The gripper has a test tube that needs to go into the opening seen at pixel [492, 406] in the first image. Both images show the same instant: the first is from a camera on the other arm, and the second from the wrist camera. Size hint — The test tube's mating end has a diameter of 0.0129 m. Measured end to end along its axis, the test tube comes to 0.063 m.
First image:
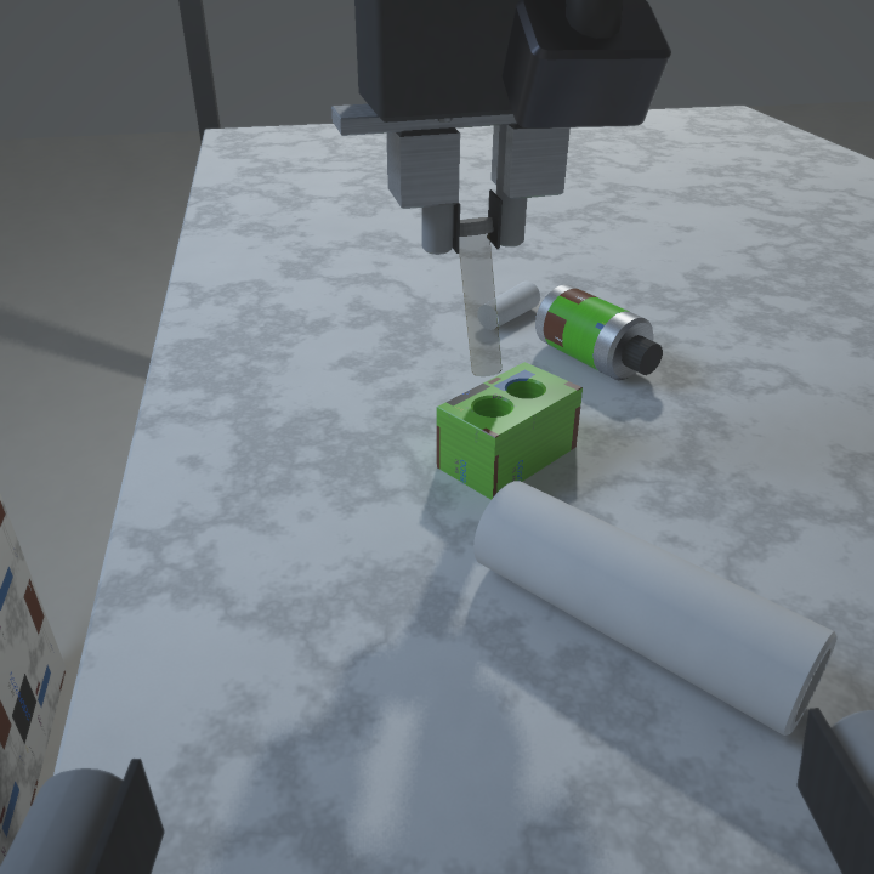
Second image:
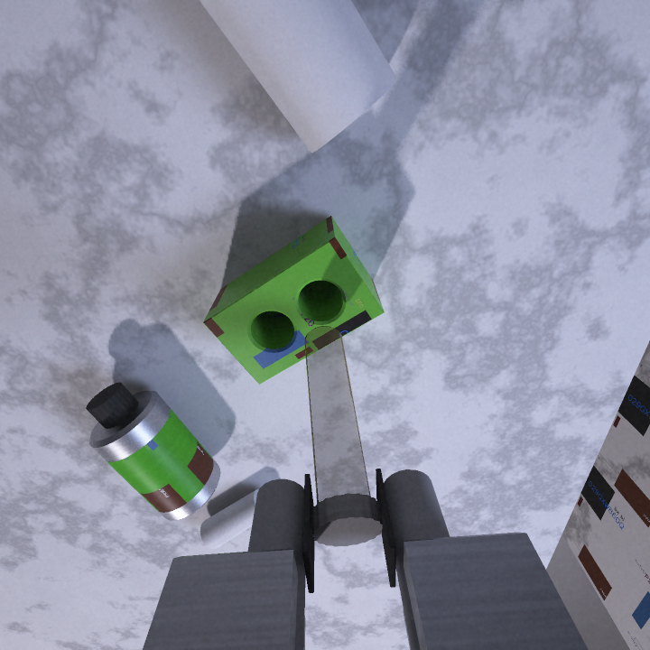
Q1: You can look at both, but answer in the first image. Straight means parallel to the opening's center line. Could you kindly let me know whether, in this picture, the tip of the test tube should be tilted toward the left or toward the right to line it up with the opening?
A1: The tip should be tilted toward the left.
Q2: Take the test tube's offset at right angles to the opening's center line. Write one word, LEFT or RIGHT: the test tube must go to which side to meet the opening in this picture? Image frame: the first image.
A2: RIGHT
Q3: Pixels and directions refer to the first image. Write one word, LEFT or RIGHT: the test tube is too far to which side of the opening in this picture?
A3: LEFT
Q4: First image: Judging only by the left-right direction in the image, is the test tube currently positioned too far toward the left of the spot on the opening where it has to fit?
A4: Yes
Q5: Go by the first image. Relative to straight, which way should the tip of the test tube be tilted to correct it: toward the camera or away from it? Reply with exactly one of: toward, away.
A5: away
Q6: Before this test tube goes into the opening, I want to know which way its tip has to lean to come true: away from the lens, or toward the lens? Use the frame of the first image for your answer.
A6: Away from the lens
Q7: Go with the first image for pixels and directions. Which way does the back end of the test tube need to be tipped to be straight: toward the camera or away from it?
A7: The back end needs to be tipped toward the camera.
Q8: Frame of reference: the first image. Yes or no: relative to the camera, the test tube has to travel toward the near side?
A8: Yes
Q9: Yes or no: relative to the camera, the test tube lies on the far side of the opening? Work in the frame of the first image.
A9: Yes
